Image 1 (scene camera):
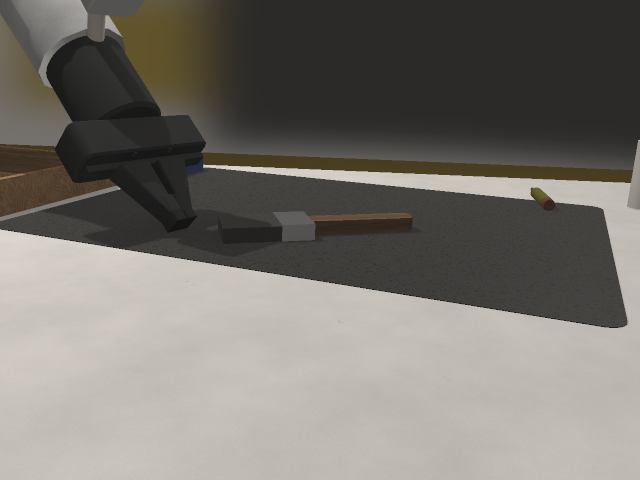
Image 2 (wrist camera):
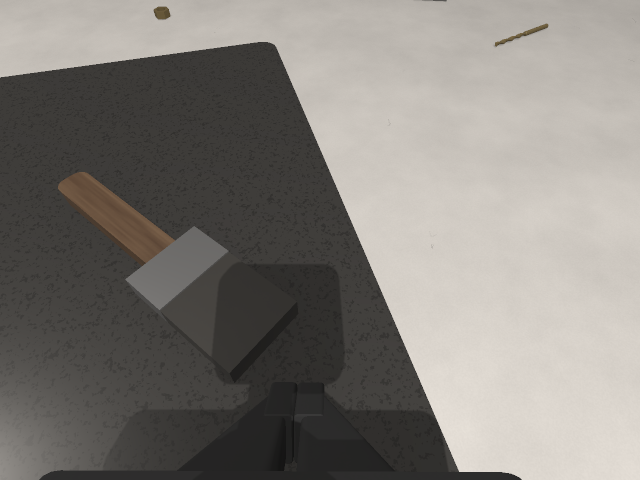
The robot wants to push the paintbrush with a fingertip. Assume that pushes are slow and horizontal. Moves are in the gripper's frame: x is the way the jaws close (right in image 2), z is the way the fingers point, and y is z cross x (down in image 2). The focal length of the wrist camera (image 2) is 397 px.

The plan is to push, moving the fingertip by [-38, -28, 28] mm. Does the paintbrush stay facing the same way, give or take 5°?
Yes

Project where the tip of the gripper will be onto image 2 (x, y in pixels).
[219, 313]

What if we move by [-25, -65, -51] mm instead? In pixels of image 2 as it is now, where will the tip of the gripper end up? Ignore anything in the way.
[183, 264]

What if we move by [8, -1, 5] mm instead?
[318, 394]

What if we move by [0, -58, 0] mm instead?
[296, 258]

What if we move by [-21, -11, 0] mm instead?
[245, 376]

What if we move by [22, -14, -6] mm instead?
[356, 376]
